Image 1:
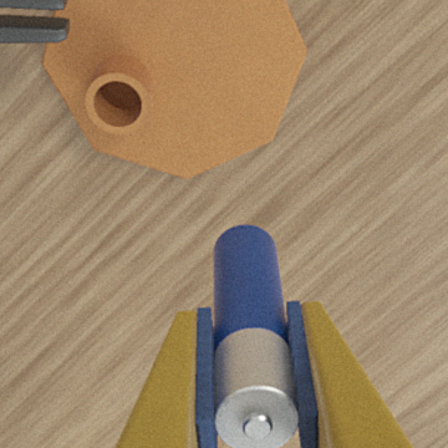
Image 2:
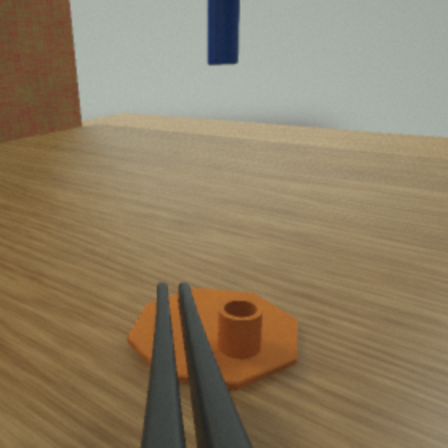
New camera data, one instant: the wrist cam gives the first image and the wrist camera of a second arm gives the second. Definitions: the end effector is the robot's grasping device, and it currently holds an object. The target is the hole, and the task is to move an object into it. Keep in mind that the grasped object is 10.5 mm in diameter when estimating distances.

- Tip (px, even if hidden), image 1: x=244, y=251
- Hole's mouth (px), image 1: x=117, y=104
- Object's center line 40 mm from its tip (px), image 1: x=255, y=402
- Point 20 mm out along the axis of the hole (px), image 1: x=109, y=134
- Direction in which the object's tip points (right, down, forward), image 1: [-0.09, -0.51, 0.86]
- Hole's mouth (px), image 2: x=240, y=308
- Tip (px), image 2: x=222, y=64
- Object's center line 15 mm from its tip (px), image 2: x=223, y=15
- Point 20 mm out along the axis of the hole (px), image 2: x=242, y=256
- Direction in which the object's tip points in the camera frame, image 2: [0.04, 0.92, 0.39]
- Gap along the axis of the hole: 78.8 mm
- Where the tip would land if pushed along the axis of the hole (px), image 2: x=220, y=273
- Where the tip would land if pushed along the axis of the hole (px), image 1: x=233, y=97

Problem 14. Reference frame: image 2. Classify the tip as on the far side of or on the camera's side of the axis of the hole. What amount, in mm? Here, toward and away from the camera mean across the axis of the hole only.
Far side, 26.9 mm

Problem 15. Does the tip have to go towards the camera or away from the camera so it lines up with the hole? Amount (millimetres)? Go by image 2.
Towards, 26.9 mm

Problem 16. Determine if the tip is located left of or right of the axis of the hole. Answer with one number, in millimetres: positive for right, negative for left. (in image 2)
-7.8

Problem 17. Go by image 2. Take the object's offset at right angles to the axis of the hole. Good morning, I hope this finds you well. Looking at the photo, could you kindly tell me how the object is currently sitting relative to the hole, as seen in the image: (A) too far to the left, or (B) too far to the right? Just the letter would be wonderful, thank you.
A

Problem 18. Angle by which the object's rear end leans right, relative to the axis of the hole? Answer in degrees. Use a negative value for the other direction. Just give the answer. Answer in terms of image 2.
0

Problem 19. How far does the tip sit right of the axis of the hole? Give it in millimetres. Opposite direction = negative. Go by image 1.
27.4

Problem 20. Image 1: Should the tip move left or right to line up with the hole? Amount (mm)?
Left, 27.4 mm
